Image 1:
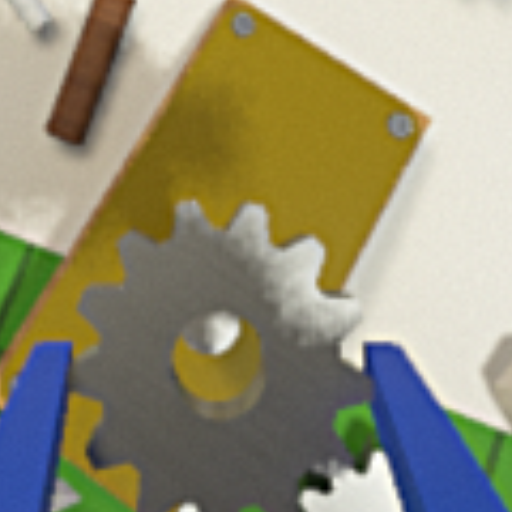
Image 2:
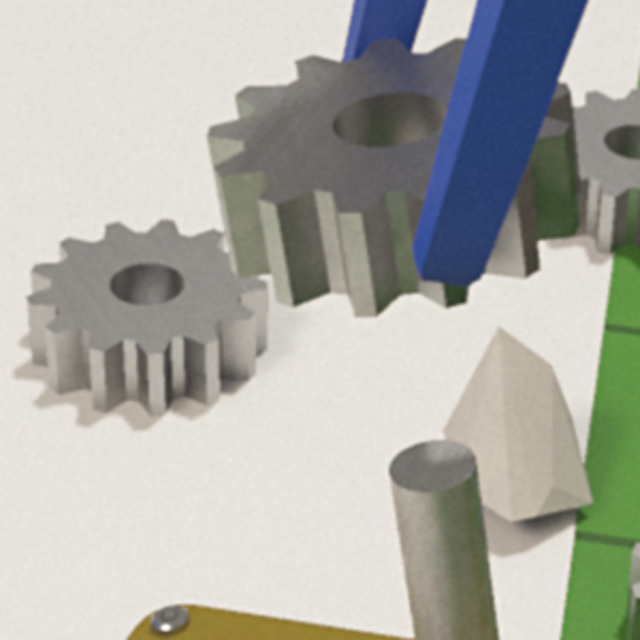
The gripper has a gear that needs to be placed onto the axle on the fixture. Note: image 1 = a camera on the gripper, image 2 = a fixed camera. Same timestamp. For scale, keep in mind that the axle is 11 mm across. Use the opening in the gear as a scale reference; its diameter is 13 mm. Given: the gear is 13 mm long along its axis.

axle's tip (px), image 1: (208, 319)
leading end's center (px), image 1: (215, 351)
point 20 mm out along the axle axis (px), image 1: (212, 333)
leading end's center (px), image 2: (404, 219)
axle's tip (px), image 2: (432, 465)
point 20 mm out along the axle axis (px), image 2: (413, 330)
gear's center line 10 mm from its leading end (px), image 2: (393, 144)
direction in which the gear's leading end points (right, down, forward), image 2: [0.08, 0.84, 0.54]
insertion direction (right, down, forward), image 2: [0.08, 0.84, 0.54]
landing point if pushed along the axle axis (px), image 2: (438, 464)
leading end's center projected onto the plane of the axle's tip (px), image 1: (207, 324)
